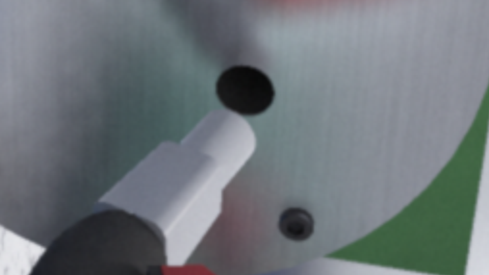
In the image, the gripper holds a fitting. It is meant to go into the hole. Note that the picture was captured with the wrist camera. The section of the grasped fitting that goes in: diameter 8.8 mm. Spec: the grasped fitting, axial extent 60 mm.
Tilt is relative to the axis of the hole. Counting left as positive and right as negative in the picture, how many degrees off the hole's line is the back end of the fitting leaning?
18.2°
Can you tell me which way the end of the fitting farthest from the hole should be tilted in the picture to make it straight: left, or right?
Right
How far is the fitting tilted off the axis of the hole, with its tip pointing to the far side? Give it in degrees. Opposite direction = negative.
-6.6
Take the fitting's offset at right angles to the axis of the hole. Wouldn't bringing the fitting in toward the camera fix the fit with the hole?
Yes
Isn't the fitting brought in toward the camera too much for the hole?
No
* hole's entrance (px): (244, 90)
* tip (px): (229, 133)
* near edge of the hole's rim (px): (250, 67)
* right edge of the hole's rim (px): (273, 98)
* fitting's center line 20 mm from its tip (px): (163, 208)
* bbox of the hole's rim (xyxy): [216, 65, 273, 115]
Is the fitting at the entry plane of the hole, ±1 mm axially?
no
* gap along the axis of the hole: 10.4 mm
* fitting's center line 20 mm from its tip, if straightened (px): (209, 213)
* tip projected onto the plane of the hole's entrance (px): (238, 97)
